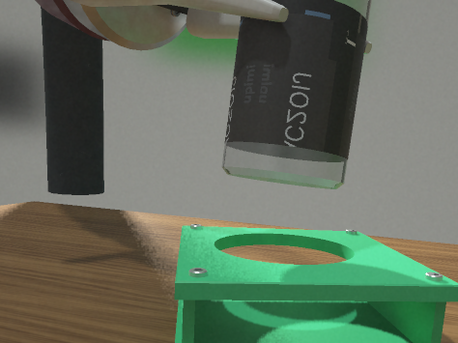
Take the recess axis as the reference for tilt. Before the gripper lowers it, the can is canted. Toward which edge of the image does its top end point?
Right
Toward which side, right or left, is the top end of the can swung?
right
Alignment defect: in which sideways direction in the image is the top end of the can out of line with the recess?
Right
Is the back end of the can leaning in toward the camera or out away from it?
away
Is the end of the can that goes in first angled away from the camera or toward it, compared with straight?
toward
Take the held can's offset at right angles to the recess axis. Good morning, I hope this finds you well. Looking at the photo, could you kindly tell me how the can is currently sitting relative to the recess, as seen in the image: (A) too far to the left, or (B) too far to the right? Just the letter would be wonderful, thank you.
A
